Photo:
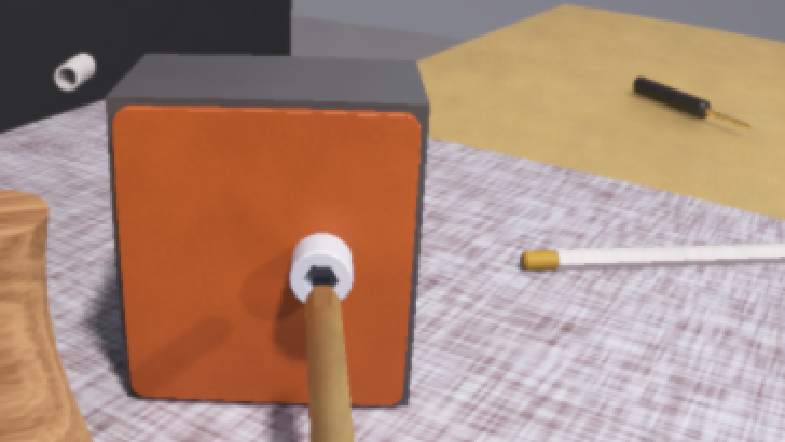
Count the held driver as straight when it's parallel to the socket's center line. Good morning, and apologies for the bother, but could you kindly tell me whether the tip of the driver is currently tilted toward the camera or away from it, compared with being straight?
Toward
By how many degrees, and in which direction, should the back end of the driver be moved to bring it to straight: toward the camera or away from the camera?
3°, toward the camera
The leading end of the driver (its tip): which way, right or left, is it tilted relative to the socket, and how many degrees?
Left, 3°
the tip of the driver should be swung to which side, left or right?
right
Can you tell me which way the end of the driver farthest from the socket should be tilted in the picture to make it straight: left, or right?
Left
